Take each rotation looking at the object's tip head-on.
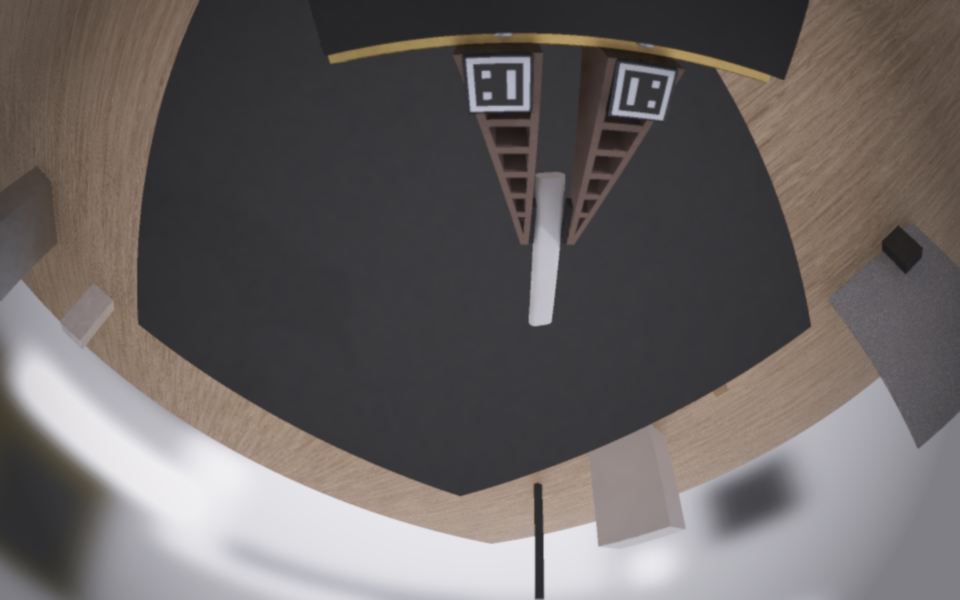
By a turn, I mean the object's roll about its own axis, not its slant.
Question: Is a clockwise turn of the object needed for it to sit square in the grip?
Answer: No
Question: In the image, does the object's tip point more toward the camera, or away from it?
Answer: Away
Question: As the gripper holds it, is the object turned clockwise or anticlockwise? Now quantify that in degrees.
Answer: Clockwise, 12°
